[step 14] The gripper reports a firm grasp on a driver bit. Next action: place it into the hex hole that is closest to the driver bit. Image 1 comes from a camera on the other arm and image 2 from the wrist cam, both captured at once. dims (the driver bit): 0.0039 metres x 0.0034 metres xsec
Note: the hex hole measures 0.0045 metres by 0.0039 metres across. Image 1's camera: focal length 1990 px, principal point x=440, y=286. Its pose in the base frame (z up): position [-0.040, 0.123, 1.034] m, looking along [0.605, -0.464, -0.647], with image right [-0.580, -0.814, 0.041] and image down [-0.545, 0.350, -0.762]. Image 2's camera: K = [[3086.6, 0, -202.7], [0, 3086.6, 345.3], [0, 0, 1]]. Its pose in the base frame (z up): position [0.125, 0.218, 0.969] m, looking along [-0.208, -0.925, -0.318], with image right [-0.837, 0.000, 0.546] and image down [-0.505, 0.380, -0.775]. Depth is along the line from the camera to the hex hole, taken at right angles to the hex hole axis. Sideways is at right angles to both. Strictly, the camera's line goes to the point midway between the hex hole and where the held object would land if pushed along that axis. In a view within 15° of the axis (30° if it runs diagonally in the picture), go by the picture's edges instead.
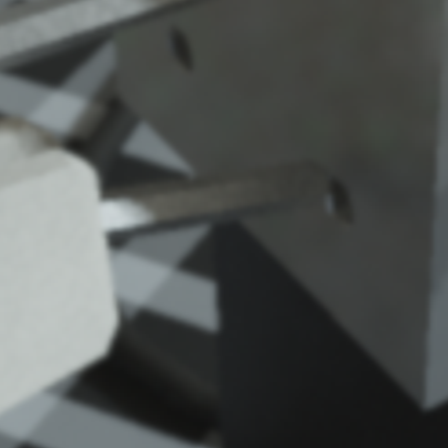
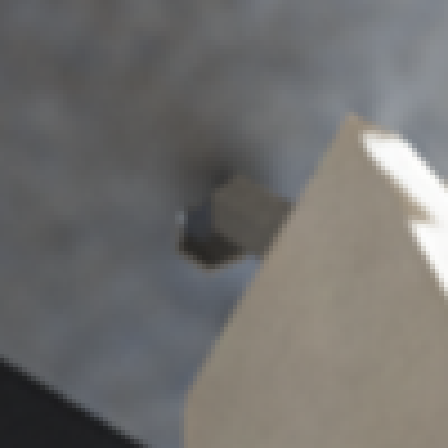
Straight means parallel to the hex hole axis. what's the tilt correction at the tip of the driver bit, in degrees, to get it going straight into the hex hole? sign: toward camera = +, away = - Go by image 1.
+8°
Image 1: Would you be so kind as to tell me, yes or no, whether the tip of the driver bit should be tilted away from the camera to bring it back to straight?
No
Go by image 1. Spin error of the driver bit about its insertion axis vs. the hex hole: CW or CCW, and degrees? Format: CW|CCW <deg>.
CCW 7
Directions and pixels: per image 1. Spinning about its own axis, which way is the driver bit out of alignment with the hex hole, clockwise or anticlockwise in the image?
It's out anticlockwise.
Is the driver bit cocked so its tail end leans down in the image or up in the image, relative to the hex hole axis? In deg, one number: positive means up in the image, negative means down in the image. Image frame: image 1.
10
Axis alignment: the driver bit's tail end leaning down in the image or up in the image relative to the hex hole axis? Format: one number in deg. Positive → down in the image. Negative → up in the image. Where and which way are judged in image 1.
-10
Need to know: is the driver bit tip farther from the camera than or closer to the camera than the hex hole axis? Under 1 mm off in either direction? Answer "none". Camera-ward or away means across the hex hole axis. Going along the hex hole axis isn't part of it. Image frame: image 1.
closer
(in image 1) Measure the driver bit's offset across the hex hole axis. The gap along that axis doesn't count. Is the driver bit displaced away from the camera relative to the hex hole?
No
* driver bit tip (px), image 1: x=319, y=182
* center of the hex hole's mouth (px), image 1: x=338, y=201
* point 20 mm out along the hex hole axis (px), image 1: x=127, y=285
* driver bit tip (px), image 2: x=239, y=208
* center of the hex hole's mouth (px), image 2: x=215, y=235
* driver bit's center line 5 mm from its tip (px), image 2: x=261, y=221
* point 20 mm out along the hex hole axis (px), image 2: x=263, y=368
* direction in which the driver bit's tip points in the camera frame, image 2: [-0.10, -0.19, 0.98]
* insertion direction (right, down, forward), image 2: [0.00, -0.38, 0.92]
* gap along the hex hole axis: 1.7 mm
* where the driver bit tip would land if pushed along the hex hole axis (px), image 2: x=235, y=198
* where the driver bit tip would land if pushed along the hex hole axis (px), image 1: x=336, y=175
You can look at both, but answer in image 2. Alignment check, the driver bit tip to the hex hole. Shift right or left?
left
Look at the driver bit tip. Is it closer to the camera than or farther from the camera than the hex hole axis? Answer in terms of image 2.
closer
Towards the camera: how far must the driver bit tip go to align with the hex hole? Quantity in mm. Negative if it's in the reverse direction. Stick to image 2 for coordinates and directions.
-1.7
